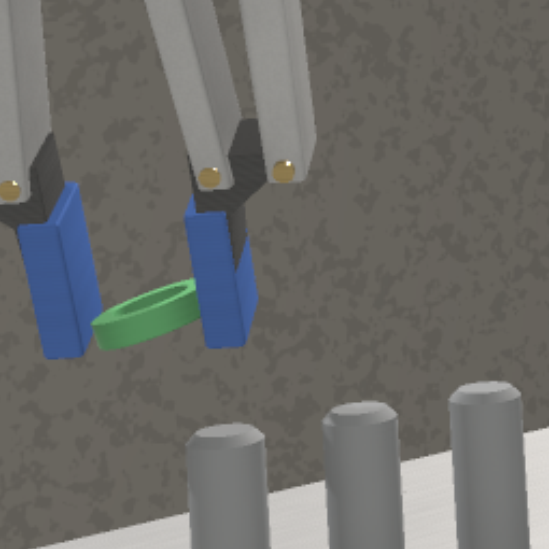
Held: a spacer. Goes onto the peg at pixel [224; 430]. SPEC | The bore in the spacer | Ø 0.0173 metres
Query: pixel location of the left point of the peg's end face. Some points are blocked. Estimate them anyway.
(195, 433)

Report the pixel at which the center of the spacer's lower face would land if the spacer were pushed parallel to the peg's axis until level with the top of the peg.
(163, 405)

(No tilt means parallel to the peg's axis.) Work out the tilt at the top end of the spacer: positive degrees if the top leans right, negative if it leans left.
-15.6°

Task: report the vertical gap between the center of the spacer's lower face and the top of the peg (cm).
1.7 cm

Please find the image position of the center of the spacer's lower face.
(159, 326)

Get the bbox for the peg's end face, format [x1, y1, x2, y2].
[195, 423, 253, 437]

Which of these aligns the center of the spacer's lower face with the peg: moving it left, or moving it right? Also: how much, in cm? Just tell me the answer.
right, 1.2 cm

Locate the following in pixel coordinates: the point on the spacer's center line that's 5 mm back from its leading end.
(151, 304)

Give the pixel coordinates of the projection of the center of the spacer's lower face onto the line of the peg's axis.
(220, 344)

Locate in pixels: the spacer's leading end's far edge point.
(159, 316)

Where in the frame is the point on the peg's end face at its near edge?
(225, 436)

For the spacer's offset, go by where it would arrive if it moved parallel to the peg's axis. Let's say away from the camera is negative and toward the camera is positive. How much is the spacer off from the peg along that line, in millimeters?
-32 mm

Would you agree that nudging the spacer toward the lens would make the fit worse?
No

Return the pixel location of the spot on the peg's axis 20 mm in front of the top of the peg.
(219, 331)

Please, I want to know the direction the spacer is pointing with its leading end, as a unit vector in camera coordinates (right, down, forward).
[0.32, 0.95, 0.03]

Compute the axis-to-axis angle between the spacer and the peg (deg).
15.6 degrees
